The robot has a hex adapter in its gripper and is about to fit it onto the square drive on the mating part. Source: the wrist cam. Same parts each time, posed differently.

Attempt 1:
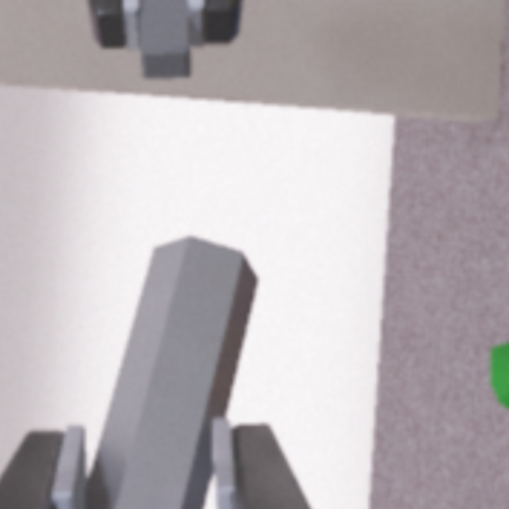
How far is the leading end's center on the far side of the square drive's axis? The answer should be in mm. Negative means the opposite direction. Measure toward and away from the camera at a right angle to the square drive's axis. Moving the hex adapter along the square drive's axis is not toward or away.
-1.0
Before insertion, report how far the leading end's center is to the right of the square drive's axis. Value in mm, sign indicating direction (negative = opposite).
4.4
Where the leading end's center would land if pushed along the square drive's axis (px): (200, 60)

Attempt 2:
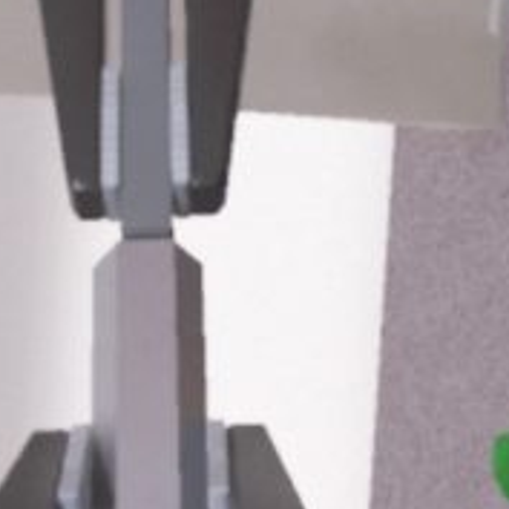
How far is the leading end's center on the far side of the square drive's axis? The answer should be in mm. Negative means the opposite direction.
0.0
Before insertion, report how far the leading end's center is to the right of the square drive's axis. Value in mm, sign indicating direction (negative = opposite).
0.0
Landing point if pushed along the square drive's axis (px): (147, 245)

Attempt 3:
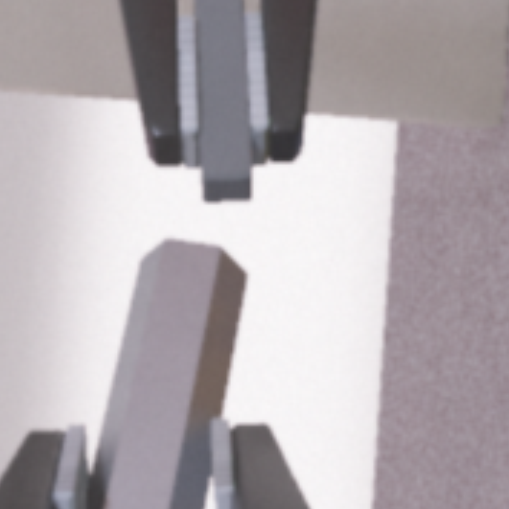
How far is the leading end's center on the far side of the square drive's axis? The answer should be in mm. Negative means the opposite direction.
2.9
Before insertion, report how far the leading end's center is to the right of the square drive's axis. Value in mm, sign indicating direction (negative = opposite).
-4.2
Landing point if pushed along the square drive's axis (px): (193, 205)

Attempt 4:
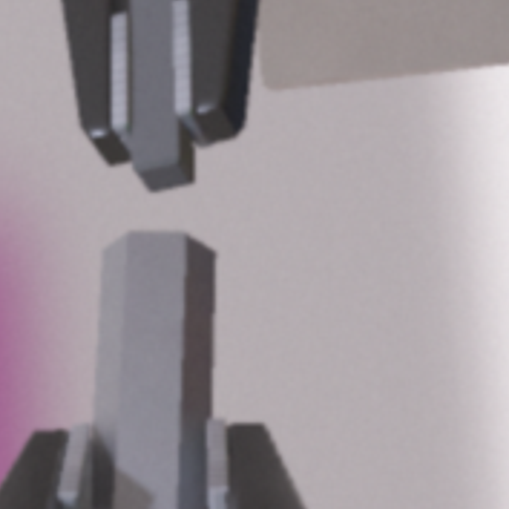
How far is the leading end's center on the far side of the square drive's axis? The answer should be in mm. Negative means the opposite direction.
-3.7
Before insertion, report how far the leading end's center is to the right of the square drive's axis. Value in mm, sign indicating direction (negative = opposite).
-0.7
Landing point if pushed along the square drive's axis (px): (158, 161)

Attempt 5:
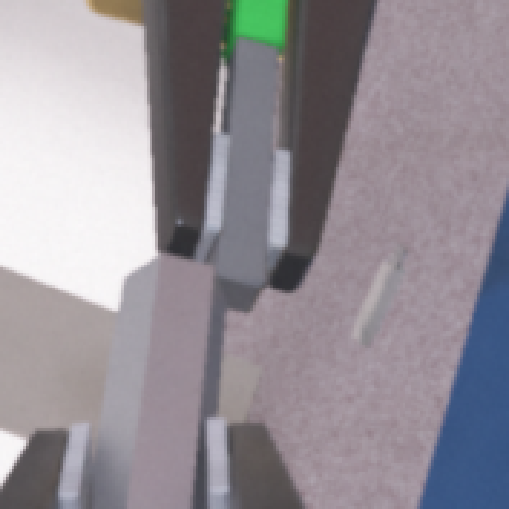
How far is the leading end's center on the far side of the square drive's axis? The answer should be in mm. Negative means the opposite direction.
-1.6
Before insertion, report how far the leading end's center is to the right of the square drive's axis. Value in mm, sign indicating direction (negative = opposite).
-7.1
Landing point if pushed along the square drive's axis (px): (176, 280)

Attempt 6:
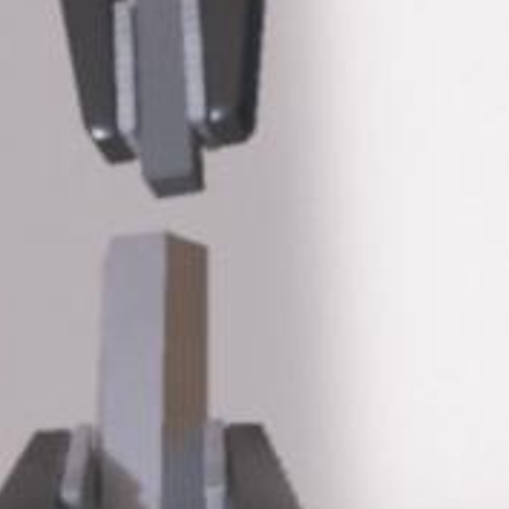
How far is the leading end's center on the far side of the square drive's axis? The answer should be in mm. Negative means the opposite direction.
3.4
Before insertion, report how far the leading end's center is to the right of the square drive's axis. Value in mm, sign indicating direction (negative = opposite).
-2.5
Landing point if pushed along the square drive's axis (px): (152, 201)

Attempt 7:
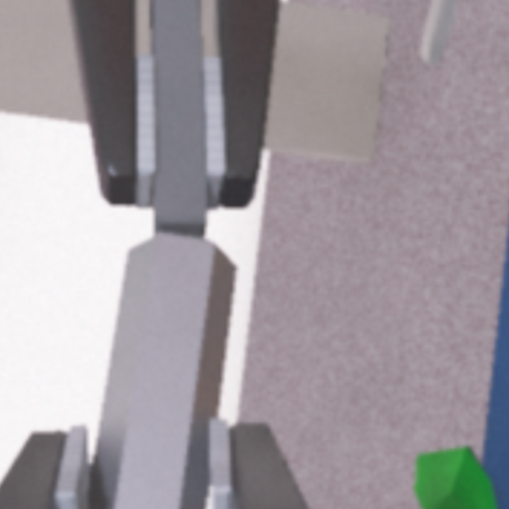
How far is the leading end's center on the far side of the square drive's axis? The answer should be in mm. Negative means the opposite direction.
-1.7
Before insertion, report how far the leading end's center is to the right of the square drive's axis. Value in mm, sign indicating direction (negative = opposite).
0.2
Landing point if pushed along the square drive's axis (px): (182, 227)

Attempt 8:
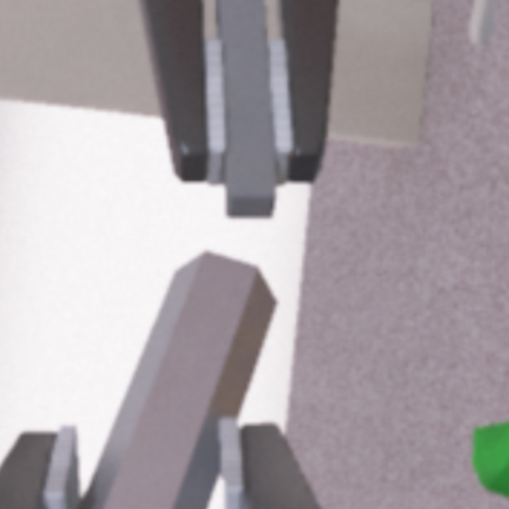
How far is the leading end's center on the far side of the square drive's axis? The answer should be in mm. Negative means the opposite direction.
-2.7
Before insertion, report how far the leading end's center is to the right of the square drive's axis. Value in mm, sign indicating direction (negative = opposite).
-3.4
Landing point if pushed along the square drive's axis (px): (223, 198)
